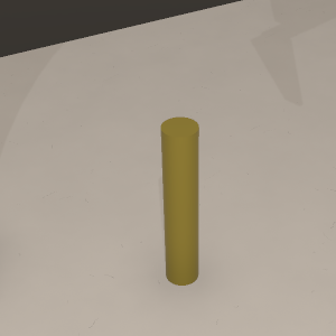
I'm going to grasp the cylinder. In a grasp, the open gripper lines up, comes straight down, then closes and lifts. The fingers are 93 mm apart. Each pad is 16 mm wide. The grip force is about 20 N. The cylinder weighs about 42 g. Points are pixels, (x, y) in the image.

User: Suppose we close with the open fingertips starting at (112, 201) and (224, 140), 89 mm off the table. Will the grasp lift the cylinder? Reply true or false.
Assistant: true
